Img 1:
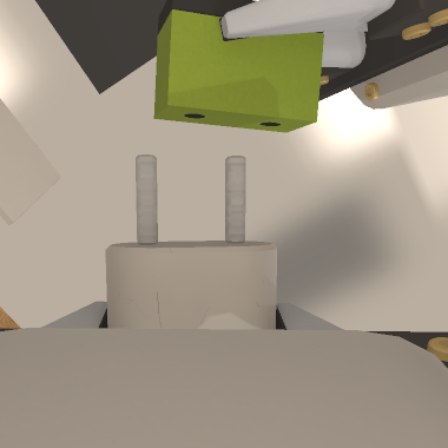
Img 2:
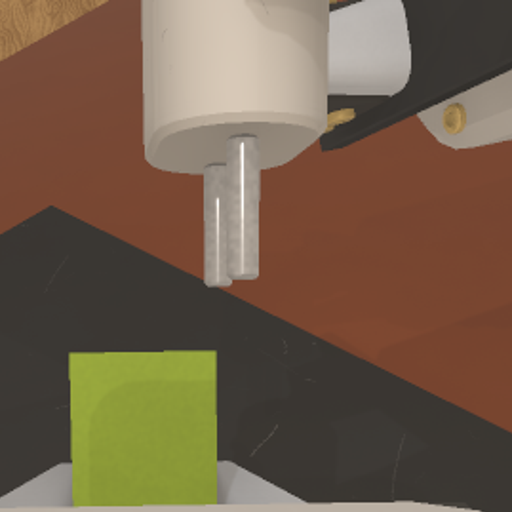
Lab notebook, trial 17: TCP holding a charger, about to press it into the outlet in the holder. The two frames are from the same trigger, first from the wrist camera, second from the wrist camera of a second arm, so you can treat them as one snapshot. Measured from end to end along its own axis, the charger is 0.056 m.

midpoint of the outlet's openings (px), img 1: (233, 120)
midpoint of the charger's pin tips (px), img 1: (191, 156)
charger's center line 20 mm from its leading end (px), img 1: (192, 251)
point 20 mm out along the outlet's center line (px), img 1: (227, 205)
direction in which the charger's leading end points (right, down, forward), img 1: [-0.01, -0.99, -0.14]
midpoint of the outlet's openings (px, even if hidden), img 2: (142, 356)
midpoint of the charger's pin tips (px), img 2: (229, 282)
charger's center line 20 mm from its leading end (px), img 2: (229, 139)
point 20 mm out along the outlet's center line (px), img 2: (140, 200)
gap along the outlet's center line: 10.8 mm
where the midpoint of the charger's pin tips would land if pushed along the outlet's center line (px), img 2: (230, 357)
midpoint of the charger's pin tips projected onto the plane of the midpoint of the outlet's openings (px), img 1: (194, 102)
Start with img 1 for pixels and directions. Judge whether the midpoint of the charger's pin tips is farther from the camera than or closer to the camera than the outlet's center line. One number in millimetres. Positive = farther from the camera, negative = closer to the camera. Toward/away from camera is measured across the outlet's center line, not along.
-16.0
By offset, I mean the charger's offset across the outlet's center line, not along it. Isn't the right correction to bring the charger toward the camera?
No
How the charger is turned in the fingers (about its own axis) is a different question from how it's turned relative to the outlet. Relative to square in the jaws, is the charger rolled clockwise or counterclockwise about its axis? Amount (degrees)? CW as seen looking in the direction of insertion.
10° clockwise
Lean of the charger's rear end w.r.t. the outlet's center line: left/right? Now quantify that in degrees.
3° right
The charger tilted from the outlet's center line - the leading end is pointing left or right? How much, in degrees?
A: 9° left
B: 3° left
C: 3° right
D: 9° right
B
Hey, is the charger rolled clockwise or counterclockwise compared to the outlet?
counterclockwise
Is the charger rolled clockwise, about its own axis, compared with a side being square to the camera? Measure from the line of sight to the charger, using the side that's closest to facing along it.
yes
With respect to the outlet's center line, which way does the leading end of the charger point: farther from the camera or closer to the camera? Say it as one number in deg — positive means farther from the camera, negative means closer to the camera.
-1
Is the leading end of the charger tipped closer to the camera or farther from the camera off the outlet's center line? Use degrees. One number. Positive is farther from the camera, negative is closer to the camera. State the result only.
-1
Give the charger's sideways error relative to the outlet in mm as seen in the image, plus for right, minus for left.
-8.8 mm
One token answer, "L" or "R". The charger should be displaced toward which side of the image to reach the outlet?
R
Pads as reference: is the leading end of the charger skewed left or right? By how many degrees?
1° left
